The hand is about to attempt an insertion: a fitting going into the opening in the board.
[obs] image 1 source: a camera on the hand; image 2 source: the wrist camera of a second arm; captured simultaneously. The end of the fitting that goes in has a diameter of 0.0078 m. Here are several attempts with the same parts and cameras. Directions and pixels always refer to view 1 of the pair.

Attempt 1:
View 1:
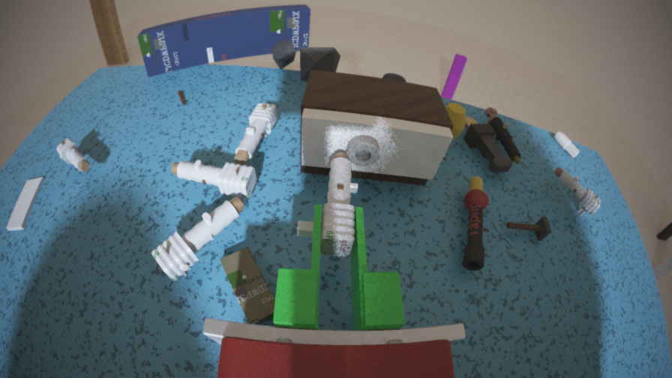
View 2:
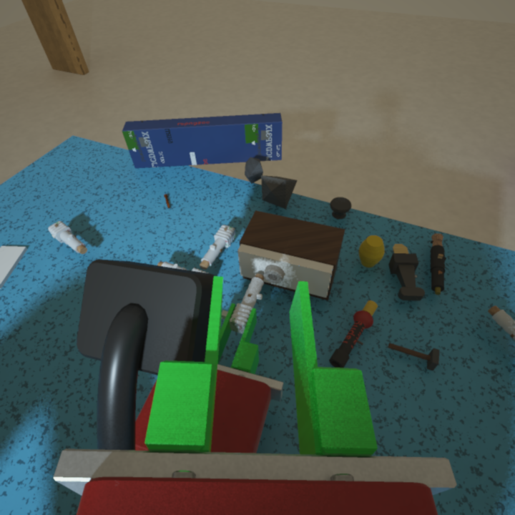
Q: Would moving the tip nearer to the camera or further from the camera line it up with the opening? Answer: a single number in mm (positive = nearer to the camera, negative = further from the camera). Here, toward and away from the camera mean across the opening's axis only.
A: 0.9
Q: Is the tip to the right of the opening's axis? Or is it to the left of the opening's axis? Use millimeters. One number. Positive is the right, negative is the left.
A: -11.4
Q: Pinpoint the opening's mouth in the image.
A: (363, 155)
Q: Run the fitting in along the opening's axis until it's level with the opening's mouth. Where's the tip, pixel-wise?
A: (341, 156)

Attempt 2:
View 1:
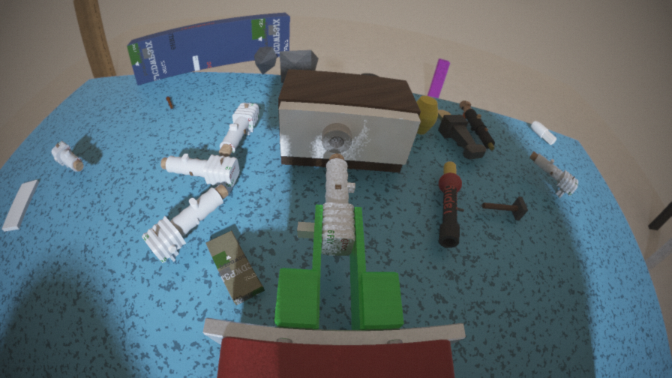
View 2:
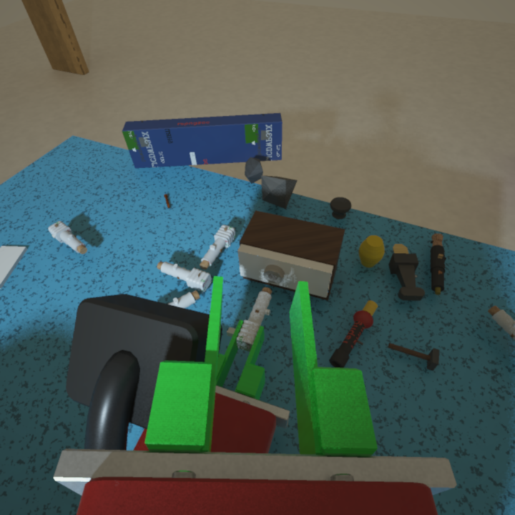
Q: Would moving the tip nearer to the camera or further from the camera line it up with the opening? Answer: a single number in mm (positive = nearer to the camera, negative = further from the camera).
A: -0.2
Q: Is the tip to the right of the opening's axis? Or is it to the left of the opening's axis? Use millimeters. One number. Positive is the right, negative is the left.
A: 0.0
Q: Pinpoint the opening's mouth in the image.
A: (336, 142)
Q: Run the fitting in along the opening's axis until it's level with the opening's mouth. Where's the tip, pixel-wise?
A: (336, 141)

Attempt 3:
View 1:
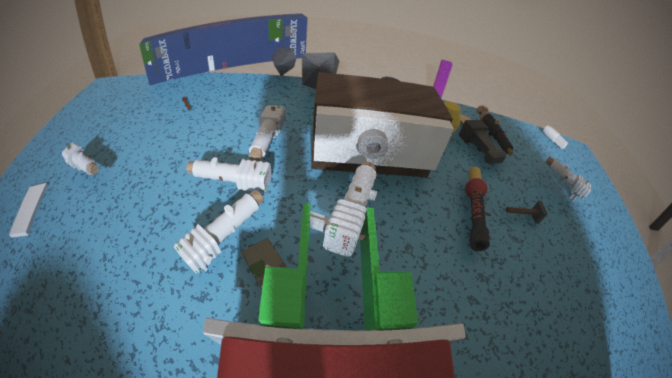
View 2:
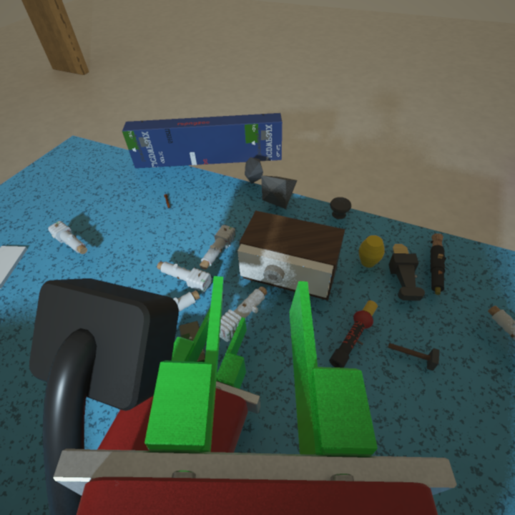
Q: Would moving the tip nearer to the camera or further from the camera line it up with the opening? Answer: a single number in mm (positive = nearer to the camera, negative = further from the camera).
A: 1.5
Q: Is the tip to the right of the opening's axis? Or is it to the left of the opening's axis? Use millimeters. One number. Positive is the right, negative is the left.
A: -4.3
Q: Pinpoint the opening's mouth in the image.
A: (373, 148)
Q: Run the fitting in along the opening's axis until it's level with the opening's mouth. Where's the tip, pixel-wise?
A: (366, 151)

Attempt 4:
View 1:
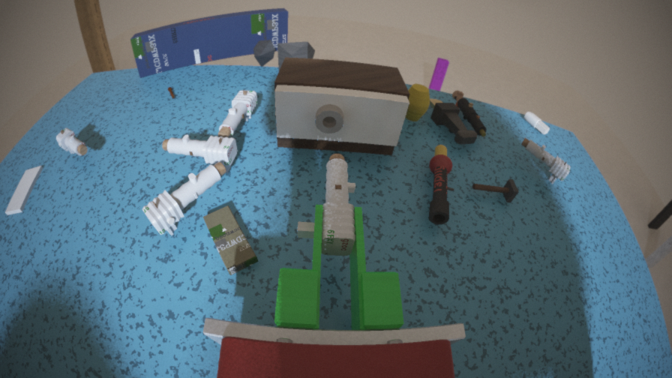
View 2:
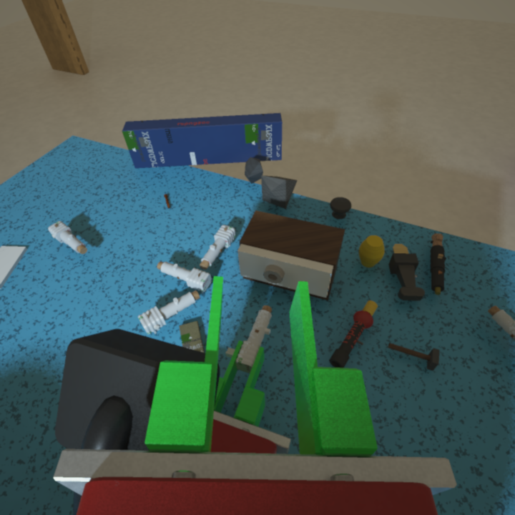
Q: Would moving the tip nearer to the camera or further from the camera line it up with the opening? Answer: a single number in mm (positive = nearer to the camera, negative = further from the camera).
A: 3.7
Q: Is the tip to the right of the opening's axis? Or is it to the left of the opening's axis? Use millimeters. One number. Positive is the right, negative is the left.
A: 4.5
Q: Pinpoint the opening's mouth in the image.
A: (329, 122)
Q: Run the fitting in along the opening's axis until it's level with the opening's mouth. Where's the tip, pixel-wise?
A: (336, 127)
